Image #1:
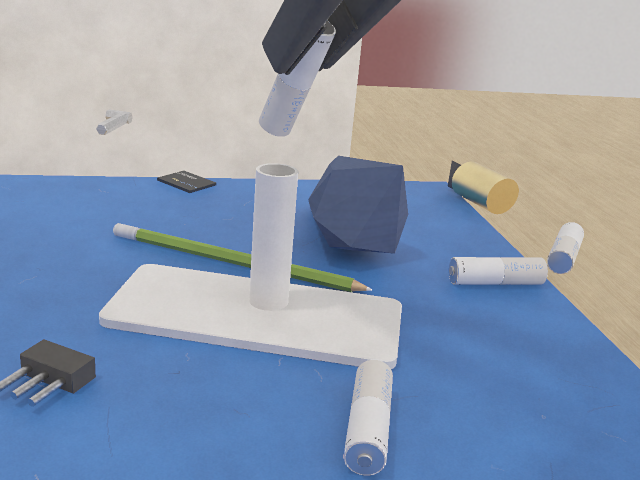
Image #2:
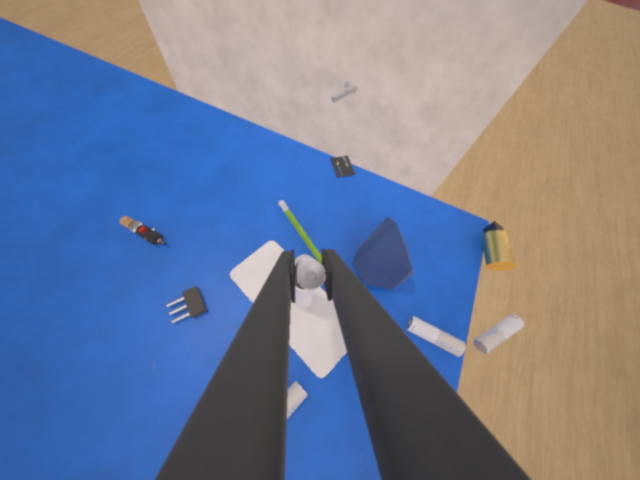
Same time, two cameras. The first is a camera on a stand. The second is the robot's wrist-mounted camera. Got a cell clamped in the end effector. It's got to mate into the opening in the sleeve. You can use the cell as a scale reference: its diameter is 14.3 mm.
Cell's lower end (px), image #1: (274, 126)
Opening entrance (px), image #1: (277, 170)
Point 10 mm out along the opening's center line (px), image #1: (278, 147)
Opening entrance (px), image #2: (303, 279)
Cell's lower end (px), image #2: (304, 265)
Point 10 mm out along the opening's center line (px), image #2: (304, 274)
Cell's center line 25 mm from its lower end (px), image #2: (307, 269)
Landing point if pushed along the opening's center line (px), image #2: (303, 273)
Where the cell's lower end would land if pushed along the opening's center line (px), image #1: (271, 167)

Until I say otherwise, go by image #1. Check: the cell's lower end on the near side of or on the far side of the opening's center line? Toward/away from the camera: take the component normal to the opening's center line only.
Far side

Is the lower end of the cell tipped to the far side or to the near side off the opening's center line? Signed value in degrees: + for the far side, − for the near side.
20

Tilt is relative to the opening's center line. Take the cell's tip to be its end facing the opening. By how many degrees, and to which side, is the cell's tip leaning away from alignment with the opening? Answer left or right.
17 degrees, left

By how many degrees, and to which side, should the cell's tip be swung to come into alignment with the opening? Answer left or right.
17 degrees, right

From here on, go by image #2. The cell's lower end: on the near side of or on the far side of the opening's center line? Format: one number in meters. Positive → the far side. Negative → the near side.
0.0039
